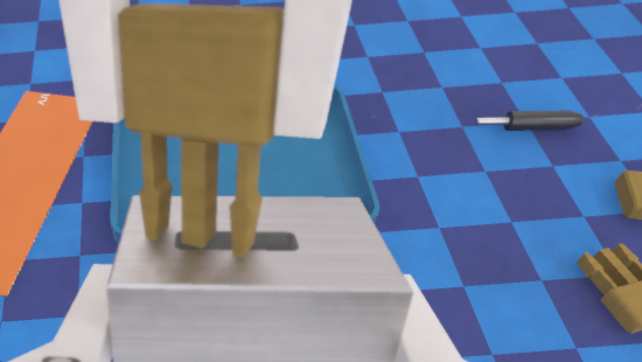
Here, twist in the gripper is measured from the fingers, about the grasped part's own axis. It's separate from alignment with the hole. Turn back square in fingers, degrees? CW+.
-6°
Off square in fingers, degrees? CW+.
+6°
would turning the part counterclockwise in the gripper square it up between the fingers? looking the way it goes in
yes
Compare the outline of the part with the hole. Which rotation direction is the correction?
Counterclockwise
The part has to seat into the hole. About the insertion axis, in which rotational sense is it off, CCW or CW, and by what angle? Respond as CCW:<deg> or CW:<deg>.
CW:21
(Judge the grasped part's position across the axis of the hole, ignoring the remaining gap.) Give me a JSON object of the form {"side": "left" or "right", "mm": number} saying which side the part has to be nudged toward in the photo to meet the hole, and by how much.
{"side": "right", "mm": 7.4}
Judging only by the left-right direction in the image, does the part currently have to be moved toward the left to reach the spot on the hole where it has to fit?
No
